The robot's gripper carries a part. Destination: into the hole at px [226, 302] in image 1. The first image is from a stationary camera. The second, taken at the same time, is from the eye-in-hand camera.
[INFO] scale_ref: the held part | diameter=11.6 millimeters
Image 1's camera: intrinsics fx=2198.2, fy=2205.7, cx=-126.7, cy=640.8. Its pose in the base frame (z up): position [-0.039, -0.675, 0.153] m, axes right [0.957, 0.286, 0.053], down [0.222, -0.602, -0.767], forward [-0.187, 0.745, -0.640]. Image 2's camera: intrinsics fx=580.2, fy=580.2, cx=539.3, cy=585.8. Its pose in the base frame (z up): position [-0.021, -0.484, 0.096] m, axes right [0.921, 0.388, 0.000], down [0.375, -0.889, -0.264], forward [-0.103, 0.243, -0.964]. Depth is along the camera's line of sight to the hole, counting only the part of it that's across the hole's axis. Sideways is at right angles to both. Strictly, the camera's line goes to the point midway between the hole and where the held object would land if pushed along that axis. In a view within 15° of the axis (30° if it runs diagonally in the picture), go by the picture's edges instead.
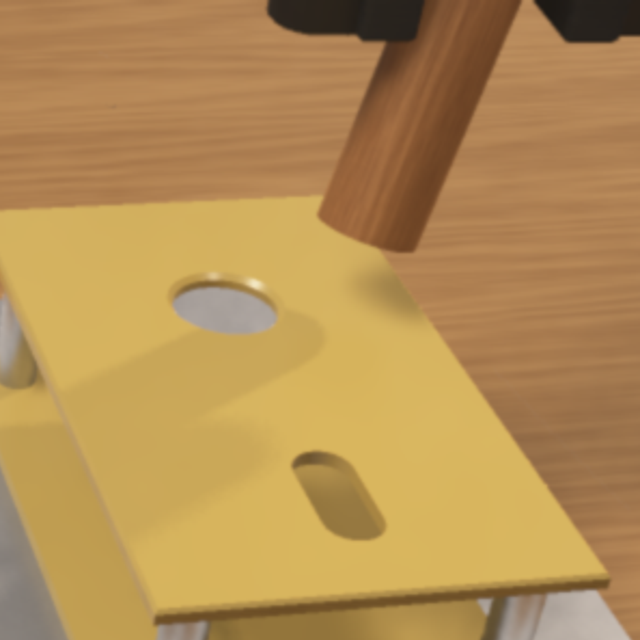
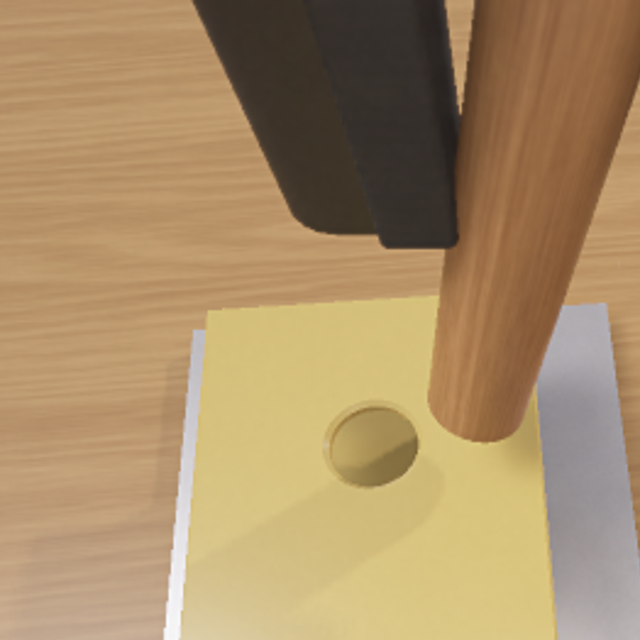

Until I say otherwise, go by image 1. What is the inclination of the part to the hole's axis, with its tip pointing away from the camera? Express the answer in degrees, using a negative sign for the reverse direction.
-14
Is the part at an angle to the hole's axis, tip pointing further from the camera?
No
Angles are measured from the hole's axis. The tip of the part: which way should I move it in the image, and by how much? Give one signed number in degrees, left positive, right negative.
-10°
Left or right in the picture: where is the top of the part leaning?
Right
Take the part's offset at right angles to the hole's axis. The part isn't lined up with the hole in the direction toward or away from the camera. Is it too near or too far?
Too far
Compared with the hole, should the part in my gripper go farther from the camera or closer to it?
It should go closer to the camera.
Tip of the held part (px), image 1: [366, 231]
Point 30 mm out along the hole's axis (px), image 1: [271, 51]
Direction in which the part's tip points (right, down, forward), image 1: [-0.28, 0.84, 0.45]
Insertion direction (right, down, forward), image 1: [-0.05, 0.77, 0.64]
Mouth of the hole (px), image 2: [372, 443]
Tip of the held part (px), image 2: [476, 402]
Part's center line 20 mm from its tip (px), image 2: [512, 247]
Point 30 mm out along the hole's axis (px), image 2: [272, 261]
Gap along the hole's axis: 9 mm
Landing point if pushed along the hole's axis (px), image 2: [483, 439]
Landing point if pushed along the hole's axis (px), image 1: [351, 298]
